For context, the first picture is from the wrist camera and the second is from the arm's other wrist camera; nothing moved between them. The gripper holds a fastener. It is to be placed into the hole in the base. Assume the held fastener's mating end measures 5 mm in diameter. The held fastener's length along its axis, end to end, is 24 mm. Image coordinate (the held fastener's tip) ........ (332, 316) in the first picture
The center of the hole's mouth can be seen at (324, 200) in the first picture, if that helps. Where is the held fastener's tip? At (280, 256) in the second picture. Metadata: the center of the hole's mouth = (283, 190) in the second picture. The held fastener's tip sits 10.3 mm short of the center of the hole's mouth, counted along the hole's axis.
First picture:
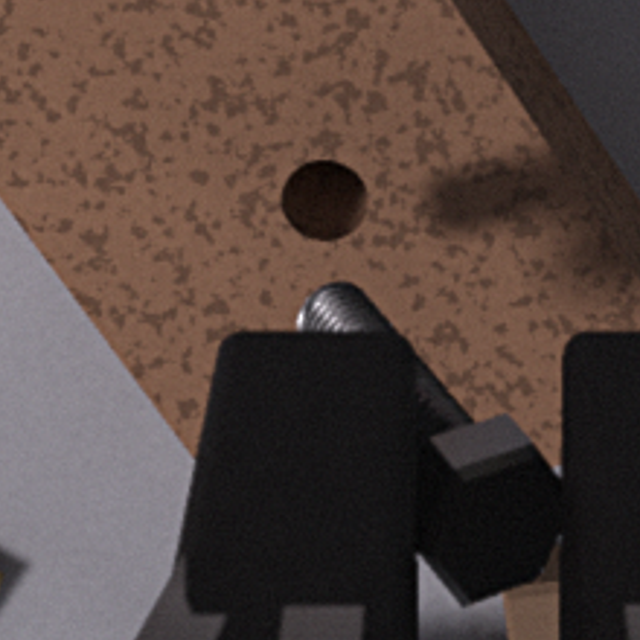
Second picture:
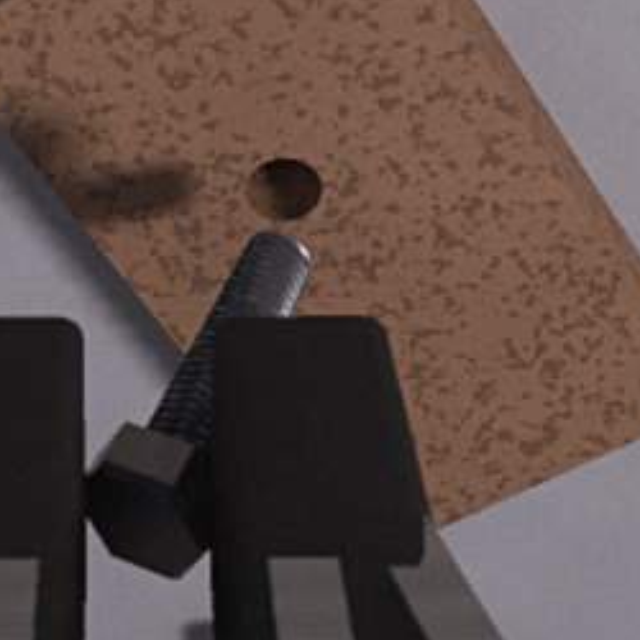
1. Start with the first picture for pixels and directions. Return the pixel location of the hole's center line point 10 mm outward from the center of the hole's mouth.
(312, 278)
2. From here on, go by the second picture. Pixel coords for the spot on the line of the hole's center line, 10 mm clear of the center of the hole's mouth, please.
(296, 280)
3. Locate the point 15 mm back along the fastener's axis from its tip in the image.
(198, 413)
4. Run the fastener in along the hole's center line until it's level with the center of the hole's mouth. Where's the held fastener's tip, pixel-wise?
(268, 164)
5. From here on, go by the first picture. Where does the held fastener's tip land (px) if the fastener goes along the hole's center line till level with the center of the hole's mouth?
(343, 233)
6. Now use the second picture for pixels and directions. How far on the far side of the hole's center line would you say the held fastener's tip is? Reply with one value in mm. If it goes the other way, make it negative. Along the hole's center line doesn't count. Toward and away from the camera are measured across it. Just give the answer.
-2.6
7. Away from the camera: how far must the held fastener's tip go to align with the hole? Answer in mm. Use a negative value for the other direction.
2.6
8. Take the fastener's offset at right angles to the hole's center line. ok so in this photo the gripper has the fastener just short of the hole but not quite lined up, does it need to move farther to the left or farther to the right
farther to the right
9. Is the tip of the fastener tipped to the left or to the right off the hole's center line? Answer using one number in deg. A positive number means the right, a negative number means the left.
26
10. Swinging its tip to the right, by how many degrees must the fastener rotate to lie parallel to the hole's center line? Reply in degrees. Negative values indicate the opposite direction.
-26
